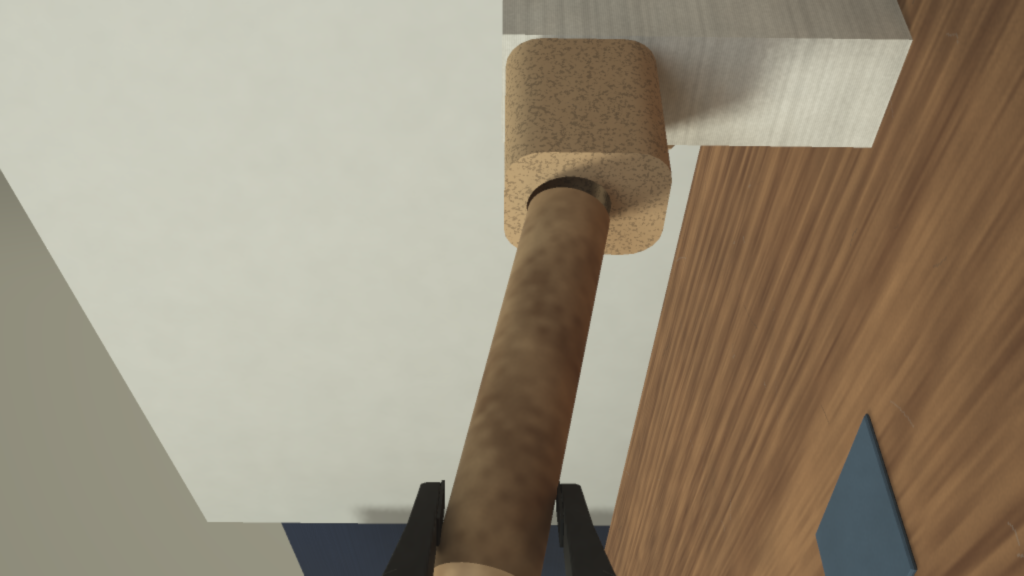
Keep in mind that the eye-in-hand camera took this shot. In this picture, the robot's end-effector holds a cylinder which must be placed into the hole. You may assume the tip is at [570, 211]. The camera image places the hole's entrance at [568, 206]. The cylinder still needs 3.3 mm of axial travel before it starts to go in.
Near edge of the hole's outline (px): [567, 176]
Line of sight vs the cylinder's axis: 46.1°
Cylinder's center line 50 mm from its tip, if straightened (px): [578, 400]
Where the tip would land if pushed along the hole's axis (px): [569, 200]
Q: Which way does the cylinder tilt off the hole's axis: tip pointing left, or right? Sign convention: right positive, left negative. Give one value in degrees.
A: 11.3
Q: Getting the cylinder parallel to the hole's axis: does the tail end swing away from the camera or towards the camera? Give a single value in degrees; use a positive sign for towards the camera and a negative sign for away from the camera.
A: -1.1
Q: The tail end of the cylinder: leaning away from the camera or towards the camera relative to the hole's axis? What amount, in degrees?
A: Towards, 1.1°
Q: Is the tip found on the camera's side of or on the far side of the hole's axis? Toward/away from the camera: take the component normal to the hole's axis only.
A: Camera's side
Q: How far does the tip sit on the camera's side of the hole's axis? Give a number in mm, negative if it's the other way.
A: 2.0
